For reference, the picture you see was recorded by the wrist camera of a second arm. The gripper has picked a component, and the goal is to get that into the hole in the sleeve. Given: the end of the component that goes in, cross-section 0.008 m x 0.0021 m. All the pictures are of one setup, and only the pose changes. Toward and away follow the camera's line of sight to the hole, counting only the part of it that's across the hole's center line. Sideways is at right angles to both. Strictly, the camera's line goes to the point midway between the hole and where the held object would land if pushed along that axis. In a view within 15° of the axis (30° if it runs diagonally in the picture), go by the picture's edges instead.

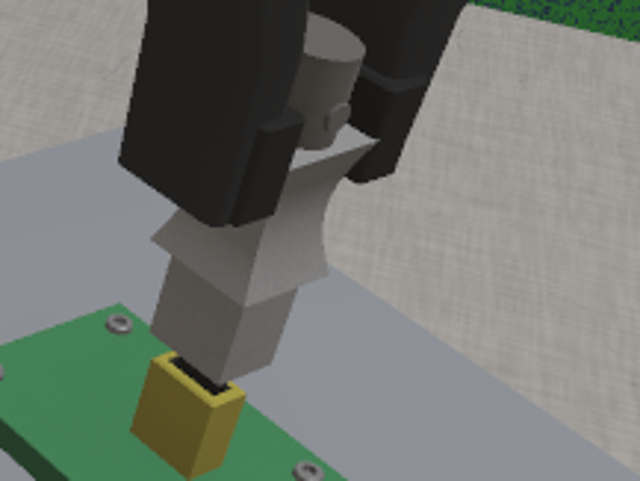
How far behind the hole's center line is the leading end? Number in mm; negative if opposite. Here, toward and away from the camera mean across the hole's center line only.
0
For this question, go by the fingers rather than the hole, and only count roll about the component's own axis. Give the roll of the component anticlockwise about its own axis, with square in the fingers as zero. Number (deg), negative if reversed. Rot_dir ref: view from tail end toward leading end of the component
0
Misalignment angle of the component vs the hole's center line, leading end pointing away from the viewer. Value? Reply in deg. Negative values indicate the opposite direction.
0
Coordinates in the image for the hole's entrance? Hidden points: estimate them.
[199, 374]

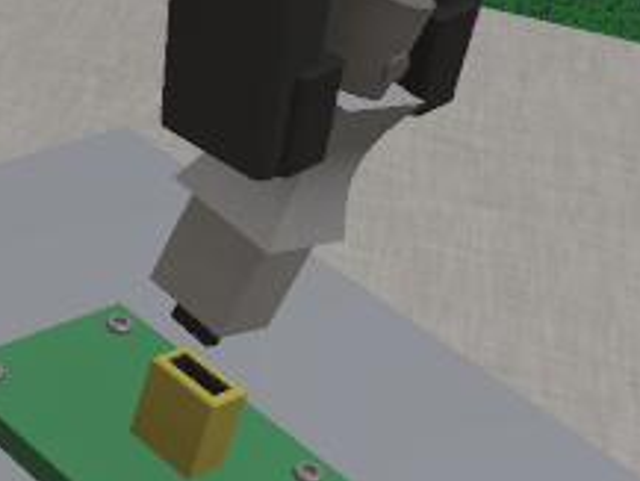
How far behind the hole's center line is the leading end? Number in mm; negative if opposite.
-3
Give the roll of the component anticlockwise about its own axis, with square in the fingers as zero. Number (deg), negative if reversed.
0
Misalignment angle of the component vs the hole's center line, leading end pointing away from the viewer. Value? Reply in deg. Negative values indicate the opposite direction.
-6
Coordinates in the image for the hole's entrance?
[199, 374]
